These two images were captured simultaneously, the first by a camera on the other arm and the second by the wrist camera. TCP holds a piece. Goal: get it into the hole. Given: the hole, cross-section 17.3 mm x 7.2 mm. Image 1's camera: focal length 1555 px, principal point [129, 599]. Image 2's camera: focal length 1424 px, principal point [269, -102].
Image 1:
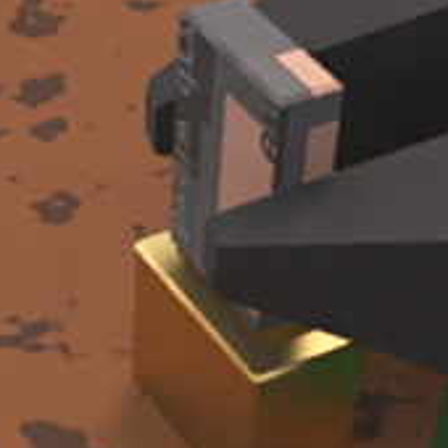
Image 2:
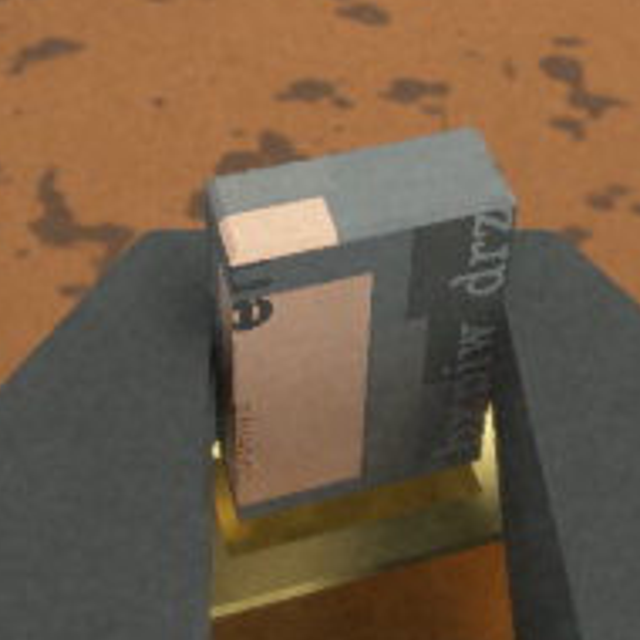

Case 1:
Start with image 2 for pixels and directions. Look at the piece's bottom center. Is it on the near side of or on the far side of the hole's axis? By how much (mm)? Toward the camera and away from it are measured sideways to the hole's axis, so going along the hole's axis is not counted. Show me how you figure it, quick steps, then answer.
Image 2: bottom at [346, 452], hole at [342, 476]
Image 1: bottom at [239, 278], hole at [249, 286]
Let g be the gap along the axis, d the offset away from image 2's camera, and s the offset to the right in image 2
s ≈ 0.2 mm
In image 2 it looks 1.5 mm out along the axis: 0.53 g + 0.85 d = 1.5
In image 1 it looks 0.7 mm out along the axis: 0.77 g - 0.17 d + 0.61 s = 0.7
Solving: g = 1.0 mm, d = 1.1 mm
Answer: 1.1 mm to the far side
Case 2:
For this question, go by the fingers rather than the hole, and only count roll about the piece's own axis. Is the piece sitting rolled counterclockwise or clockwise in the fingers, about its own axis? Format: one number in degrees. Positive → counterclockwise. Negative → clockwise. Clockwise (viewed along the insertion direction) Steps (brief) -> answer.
Across its bottom, its midline runs from [233, 480] to [455, 425]
Square in the fingers, that would run from [230, 452] to [462, 452]
So it's rolled about 15° counterclockwise
Answer: 15
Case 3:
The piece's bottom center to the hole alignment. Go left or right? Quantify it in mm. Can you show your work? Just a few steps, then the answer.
Bottom at [346, 452], hole at [342, 476]
Gap along the axis ≈ 1.0 mm
Pushed straight in, it lands at [345, 461]
Its miss has a component of 2.8 px right
Scale that way ≈ 15.01 px/mm
Offset = 2.8 / 15.01 = 0.2 mm
Answer: 0.2 mm left
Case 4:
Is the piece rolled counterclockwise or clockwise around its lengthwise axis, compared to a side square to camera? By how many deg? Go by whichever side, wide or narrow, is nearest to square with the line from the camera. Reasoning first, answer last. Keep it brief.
Across its bottom, its midline runs from [233, 480] to [455, 425]
Square to the camera, that would run from [230, 443] to [463, 461]
So it's rolled about 20° counterclockwise
Answer: 20° counterclockwise
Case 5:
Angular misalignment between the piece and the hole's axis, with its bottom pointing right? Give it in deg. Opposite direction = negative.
0
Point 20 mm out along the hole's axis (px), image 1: [267, 111]
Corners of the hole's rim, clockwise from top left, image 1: [174, 248], [234, 228], [327, 326], [265, 350]
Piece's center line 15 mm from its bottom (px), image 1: [250, 149]
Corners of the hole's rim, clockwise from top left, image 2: [203, 459], [445, 401], [483, 492], [229, 558]
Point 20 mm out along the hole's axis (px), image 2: [352, 280]
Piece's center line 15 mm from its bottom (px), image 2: [353, 307]
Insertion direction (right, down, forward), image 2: [0.00, 0.81, 0.59]
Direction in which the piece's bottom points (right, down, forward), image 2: [0.00, 0.81, 0.58]
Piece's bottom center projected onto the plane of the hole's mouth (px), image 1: [238, 286]
